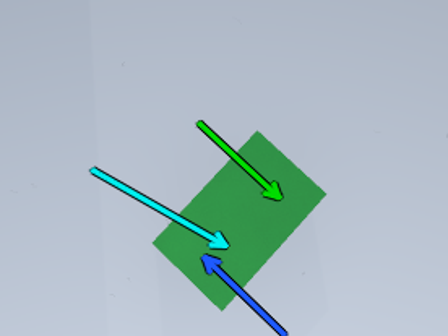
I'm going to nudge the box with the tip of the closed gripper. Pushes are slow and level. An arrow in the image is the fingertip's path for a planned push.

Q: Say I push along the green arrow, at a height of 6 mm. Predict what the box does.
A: It slides, and turns clockwise by about 40° (seen from above).
